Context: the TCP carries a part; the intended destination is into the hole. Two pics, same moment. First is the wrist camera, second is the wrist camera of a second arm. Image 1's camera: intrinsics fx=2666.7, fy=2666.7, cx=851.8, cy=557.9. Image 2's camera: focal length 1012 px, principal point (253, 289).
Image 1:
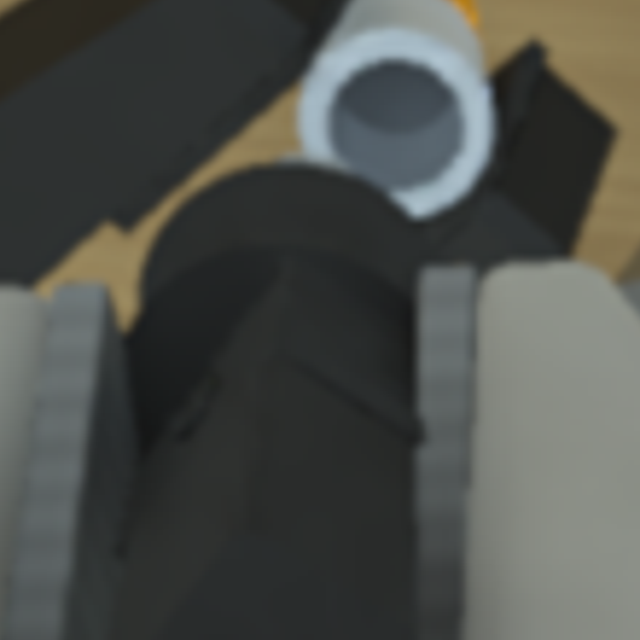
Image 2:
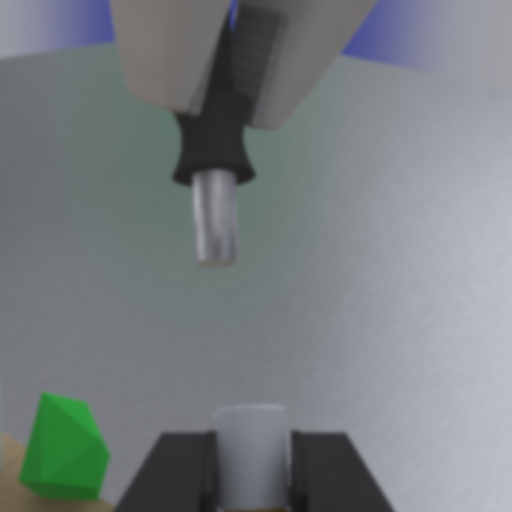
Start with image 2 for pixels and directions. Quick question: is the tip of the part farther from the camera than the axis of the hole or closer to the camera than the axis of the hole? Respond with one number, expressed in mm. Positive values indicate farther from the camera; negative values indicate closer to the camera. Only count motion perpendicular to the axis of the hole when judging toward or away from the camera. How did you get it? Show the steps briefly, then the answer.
Image 2: tip at (217, 263), hole at (249, 408)
Image 1: tip at (306, 219), hole at (396, 126)
Let g be the gap along the axis, d the offset away from image 2's camera, and s the offset to the right in image 2
s ≈ -3.7 mm
In image 2 it looks 22.6 mm out along the axis: 1.0 g - 0.09 d = 22.6
In image 1 it looks 4.5 mm out along the axis: 0.23 g - 0.74 d + 0.64 s = 4.5
Solving: g = 22.4 mm, d = -2.3 mm
Final answer: -2.3
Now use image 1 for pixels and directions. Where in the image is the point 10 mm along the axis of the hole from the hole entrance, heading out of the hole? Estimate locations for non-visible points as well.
(396, 170)
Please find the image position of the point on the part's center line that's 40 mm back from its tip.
(267, 548)
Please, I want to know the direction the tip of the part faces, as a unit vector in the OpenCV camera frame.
[-0.15, -0.40, 0.91]
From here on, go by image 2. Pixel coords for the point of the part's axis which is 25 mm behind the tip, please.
(211, 111)
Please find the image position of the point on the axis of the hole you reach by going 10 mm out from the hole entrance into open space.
(245, 343)
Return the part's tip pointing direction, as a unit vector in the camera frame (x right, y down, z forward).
[0.05, 0.98, -0.19]
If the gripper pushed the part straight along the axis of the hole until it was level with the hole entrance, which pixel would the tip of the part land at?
(224, 408)
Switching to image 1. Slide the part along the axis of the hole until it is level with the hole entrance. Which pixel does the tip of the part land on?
(317, 112)
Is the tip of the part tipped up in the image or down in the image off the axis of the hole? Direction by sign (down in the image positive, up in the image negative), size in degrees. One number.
-1
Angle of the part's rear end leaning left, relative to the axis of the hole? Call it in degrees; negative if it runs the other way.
0
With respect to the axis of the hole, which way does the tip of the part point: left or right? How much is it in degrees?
0°
